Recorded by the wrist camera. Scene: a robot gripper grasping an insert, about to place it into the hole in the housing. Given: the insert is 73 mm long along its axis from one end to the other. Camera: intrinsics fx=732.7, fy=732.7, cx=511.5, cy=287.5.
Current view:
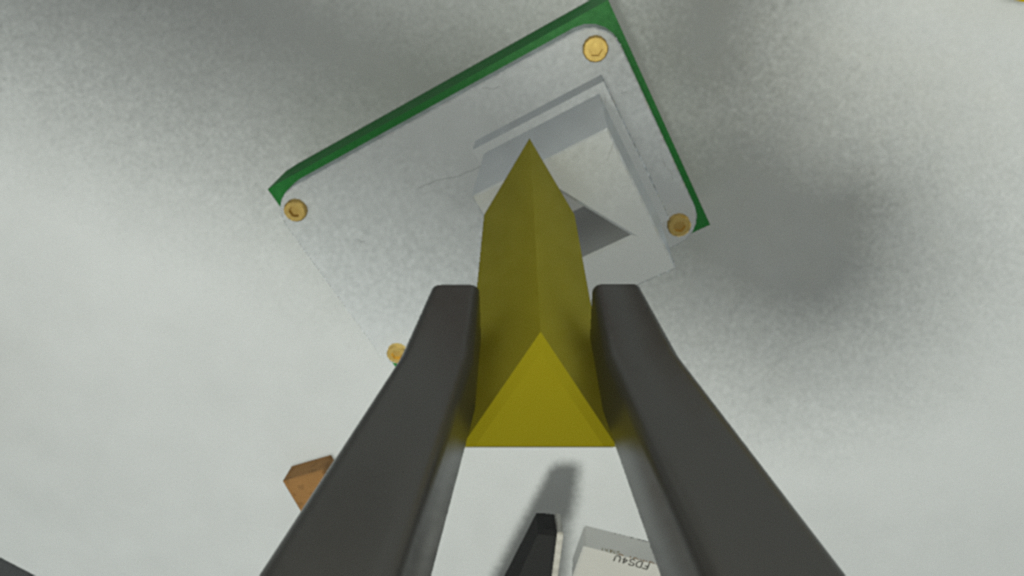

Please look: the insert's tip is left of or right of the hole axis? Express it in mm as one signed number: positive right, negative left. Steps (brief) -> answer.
Tip at (529,188), hole at (575,233)
Gap along the axis ≈ 0.6 mm
Pushed straight in, it lands at (529,187)
Its miss has a component of 46.5 px left
Scale that way ≈ 4.92 px/mm
Offset = 46.5 / 4.92 = 9.5 mm
Final answer: -9.5
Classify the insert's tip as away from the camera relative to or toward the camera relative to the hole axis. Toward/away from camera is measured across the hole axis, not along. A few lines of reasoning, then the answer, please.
Tip at (529,188), hole at (575,233)
Gap along the axis ≈ 0.6 mm
Pushed straight in, it lands at (529,187)
Its miss has a component of 46.3 px toward the camera
Scale that way ≈ 4.6 px/mm
Offset = 46.3 / 4.6 = 10.1 mm
Final answer: toward
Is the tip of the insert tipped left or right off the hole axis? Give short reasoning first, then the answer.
Tip at (529,188)
50 mm back along its center line: (535,314)
If it were straight, that would be at (518,310)
The difference has a component of 16.8 px right
At about 7.16 px/mm, that's 16.8 / 7.16 = 2.3 mm
Its back end leans asin(2.3 / 50) = 3° that way, so its tip points left
Final answer: left
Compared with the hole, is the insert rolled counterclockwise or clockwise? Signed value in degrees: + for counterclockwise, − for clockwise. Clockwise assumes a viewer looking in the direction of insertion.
-28
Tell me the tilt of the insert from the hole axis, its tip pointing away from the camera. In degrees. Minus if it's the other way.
-1
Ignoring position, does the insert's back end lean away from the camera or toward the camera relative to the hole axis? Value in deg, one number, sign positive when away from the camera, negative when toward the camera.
+1
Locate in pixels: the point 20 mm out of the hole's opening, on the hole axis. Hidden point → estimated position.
(578,276)
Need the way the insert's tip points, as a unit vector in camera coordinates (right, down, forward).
[0.00, -0.47, 0.88]
